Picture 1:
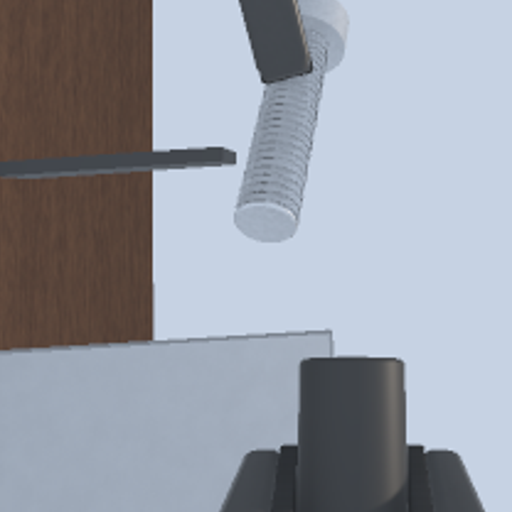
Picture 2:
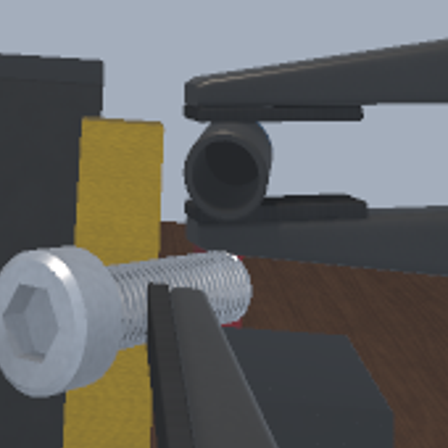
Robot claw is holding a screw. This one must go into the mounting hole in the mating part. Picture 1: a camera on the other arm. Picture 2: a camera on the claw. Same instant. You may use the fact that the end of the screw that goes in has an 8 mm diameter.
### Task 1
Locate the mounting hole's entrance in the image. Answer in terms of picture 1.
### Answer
(352, 359)
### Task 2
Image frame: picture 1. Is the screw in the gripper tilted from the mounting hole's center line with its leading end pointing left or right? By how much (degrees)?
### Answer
7° left
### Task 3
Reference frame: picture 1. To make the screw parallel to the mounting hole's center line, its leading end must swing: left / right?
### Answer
right
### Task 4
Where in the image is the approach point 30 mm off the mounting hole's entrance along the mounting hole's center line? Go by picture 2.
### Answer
(206, 219)
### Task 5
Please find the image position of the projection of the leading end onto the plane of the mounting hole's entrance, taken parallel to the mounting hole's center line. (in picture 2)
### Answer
(232, 257)
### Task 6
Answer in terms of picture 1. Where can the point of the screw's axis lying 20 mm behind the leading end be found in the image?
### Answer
(291, 101)
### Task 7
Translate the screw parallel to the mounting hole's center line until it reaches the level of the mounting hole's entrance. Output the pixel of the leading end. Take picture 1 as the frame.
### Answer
(259, 359)
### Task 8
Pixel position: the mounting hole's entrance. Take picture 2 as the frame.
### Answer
(225, 176)
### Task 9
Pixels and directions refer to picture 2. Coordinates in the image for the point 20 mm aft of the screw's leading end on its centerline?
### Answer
(133, 303)
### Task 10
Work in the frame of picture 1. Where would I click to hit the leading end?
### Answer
(265, 224)
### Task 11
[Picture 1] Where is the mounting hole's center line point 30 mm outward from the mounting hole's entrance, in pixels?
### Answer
(352, 103)
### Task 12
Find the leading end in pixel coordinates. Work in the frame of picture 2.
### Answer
(224, 285)
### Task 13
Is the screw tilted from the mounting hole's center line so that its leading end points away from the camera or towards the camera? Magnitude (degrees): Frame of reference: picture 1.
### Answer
25° towards
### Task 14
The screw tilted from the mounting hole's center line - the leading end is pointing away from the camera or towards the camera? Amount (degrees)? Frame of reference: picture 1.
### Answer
25° towards
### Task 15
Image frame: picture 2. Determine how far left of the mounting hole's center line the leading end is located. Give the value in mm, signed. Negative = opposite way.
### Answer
-0.6
